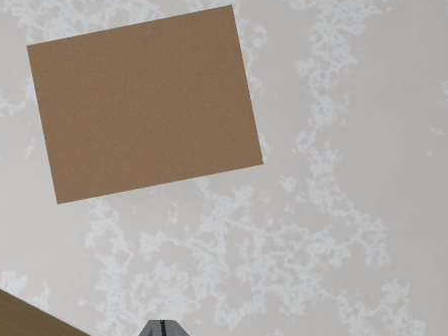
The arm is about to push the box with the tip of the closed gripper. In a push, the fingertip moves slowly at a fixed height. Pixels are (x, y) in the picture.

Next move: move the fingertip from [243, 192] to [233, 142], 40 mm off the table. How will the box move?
It slides, and turns counterclockwise by about 15° (seen from above).
